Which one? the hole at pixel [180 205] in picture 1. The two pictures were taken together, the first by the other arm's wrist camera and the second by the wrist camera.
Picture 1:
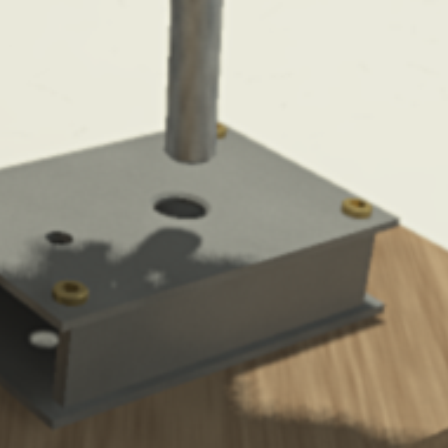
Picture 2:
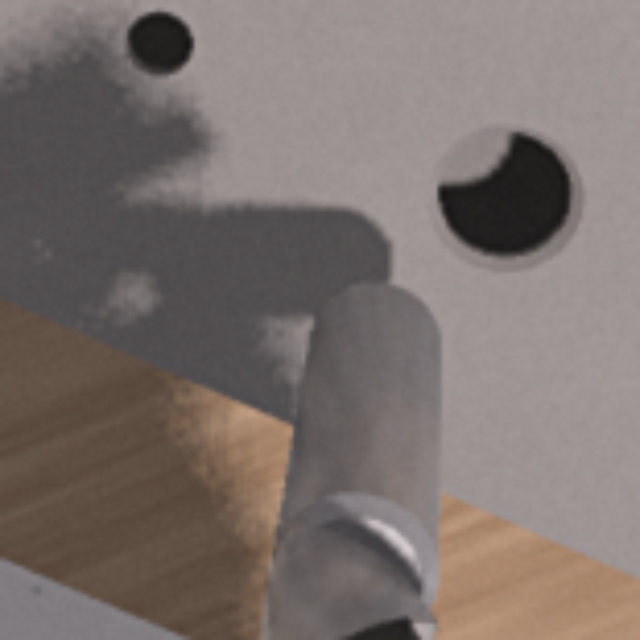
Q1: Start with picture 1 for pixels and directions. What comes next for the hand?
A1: Swing the gripped bit's back end 4 degrees to the right, pivoting on its leading end. Shift the gripped bit 0.6 mm to the left and 9.9 mm further from the camera. Then push it straight in.

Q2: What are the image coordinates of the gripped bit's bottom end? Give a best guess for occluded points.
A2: (189, 156)

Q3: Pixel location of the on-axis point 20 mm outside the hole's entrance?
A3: (193, 100)

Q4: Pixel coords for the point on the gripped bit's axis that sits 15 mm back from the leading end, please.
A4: (193, 72)

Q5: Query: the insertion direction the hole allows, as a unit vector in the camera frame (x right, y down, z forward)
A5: [-0.08, 0.93, 0.35]

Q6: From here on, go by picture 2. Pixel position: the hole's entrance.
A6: (505, 199)

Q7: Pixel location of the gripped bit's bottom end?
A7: (375, 341)

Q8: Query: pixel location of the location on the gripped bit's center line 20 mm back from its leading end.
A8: (363, 480)

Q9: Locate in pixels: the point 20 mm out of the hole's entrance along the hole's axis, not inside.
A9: (523, 323)

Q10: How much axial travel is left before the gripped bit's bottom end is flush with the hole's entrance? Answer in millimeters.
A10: 13.9 mm

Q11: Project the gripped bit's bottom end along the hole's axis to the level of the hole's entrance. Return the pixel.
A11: (376, 253)

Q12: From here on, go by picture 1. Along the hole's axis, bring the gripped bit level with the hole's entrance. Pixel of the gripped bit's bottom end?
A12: (180, 230)

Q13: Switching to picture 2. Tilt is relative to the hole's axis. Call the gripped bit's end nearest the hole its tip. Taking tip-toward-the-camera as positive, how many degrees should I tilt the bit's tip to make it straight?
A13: 4 degrees
